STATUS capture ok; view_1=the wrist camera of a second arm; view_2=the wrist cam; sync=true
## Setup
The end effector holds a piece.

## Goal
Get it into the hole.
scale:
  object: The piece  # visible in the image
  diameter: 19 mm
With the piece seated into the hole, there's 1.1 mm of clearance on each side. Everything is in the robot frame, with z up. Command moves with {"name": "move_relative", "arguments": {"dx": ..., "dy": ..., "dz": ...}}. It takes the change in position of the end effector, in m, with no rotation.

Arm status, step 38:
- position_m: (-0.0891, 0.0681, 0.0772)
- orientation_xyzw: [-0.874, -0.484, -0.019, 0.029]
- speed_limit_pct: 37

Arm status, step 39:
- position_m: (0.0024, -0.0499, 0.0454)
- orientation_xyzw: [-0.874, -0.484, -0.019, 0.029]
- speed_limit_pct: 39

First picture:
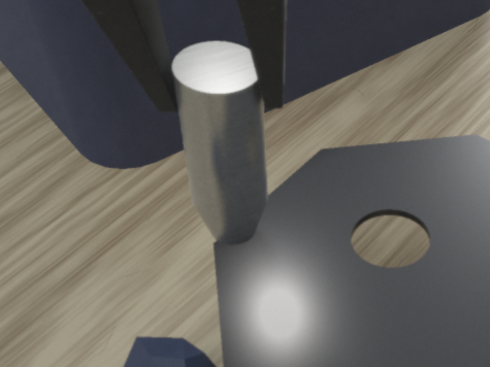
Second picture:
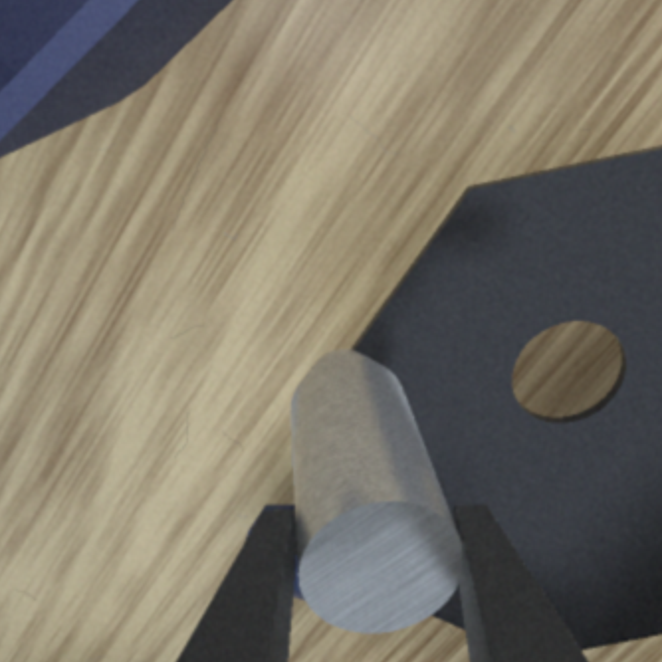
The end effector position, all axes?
(0.0024, -0.0499, 0.0454)

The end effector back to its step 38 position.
{"name": "move_relative", "arguments": {"dx": -0.0915, "dy": 0.1180, "dz": 0.0318}}

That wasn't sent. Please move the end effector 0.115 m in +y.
{"name": "move_relative", "arguments": {"dx": 0.0000, "dy": 0.1150, "dz": 0.0000}}
